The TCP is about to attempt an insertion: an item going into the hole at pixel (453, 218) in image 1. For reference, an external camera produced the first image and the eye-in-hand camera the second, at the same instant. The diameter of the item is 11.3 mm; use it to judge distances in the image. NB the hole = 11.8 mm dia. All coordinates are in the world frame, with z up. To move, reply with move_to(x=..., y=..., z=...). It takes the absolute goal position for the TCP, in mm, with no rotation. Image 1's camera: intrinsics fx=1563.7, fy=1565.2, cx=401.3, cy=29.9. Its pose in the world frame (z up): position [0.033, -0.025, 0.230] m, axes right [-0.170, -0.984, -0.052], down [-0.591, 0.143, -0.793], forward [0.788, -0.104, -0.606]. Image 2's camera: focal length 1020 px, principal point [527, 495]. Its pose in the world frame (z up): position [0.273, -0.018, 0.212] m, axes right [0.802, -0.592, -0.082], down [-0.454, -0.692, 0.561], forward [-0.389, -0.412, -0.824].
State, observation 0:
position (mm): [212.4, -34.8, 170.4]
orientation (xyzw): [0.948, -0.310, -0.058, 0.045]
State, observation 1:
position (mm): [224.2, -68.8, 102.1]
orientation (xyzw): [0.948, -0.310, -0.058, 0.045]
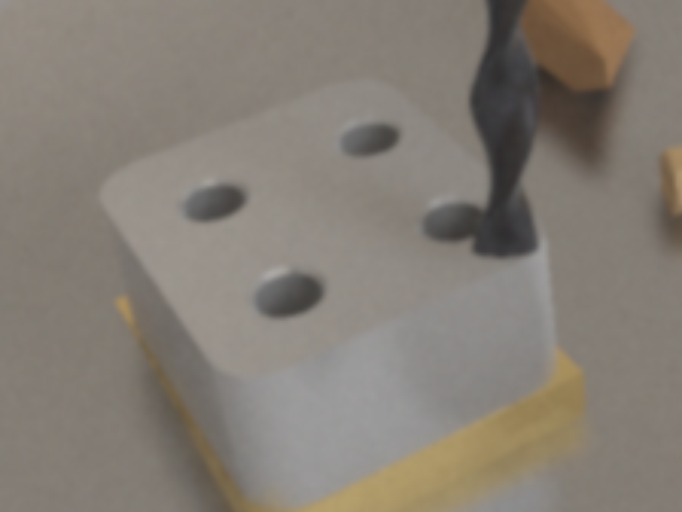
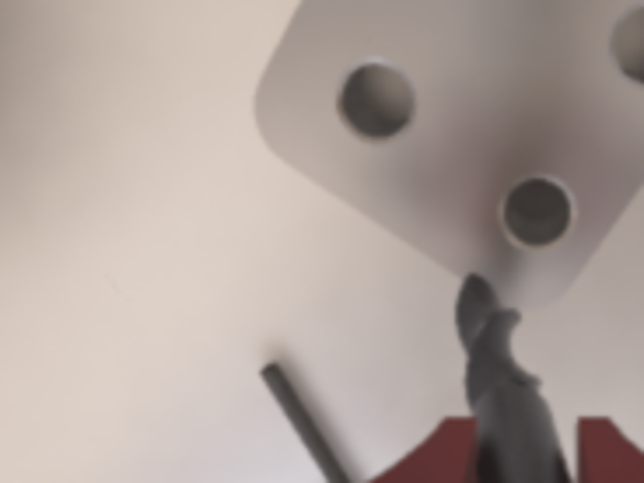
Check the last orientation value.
[0.948, -0.310, -0.058, 0.045]
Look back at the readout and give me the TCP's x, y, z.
[224.2, -68.8, 102.1]
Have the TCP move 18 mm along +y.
move_to(x=224.2, y=-50.8, z=102.1)
